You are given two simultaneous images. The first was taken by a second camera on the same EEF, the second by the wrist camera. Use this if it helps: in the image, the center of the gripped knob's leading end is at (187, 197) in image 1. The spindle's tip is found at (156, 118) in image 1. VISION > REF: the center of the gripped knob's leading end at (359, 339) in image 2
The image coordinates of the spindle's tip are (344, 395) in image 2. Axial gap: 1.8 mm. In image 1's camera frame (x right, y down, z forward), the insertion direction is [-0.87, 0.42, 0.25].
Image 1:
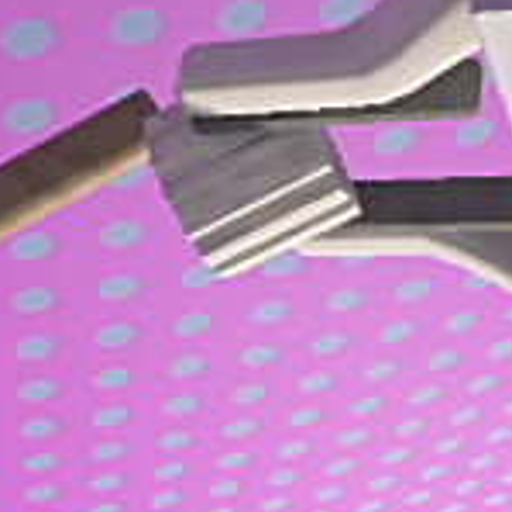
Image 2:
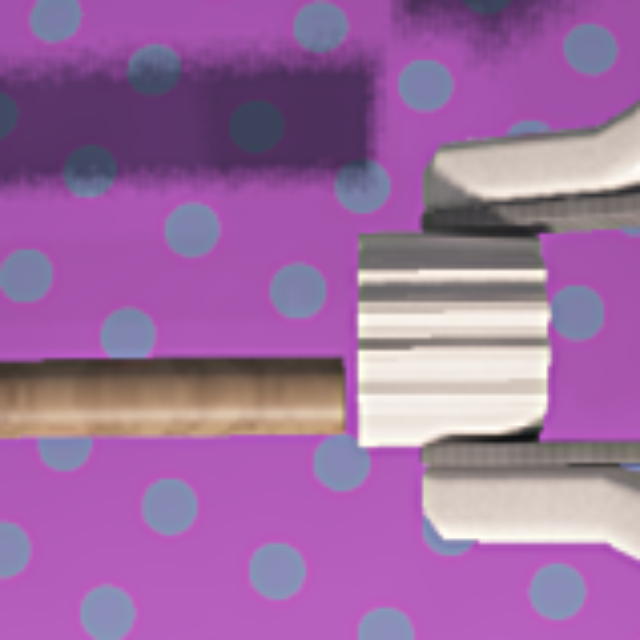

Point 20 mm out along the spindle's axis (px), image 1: (298, 45)
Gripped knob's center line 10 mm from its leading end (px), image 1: (264, 158)
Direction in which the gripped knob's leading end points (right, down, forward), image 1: [-0.87, 0.42, 0.26]
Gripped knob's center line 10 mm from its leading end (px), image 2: (463, 338)
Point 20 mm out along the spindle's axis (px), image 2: (529, 395)
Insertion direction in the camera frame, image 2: [-1.00, 0.00, 0.01]
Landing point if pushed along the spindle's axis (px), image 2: (340, 339)
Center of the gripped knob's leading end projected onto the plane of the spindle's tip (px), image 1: (173, 204)

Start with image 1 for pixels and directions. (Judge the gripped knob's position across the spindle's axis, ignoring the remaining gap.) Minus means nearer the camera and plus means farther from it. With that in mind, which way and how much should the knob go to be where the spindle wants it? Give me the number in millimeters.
+14.2 mm

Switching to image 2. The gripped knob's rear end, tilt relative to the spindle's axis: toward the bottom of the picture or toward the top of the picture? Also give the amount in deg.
Up, 1°
